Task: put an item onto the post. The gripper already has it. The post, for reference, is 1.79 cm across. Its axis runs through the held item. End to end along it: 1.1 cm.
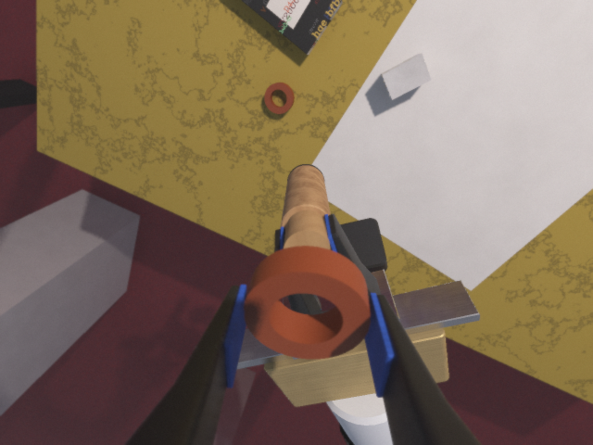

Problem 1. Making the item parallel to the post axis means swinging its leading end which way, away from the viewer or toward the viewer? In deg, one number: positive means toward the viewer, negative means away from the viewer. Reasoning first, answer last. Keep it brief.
If it were straight, the item would be seen about 36° from end-on
It's seen about 45° from end-on
Its back end leans 45 - 36 = 9° away from the viewer, so its leading end points toward the viewer
=> -9
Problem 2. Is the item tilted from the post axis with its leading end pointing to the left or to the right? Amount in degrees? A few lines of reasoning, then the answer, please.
Leading end at [308, 291]
10 mm back along its center line: [305, 316]
If it were straight, that would be at [308, 313]
The difference has a component of 2.9 px to the left
At about 3.56 px/mm, that's 2.9 / 3.56 = 0.8 mm
Its back end leans asin(0.8 / 10) = 5° that way, so its leading end points to the right
=> 5 degrees right
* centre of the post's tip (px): [306, 251]
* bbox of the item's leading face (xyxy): [251, 245, 367, 329]
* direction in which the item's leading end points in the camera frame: [0.11, -0.55, 0.83]
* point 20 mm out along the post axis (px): [307, 282]
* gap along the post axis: 25.7 mm
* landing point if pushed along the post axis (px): [307, 250]
